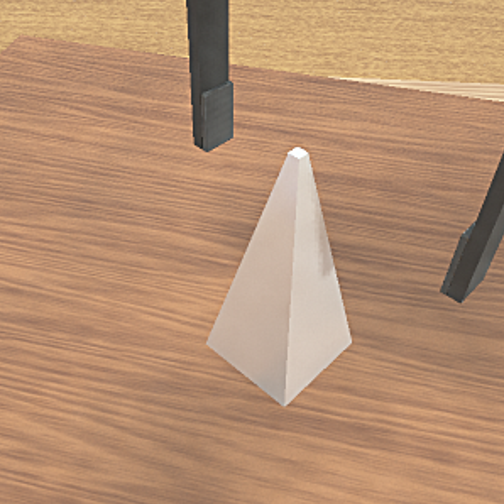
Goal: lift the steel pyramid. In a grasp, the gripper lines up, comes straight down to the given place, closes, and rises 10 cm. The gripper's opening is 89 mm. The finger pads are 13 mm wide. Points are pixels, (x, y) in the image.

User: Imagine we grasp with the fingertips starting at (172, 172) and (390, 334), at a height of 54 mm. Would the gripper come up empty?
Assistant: No.
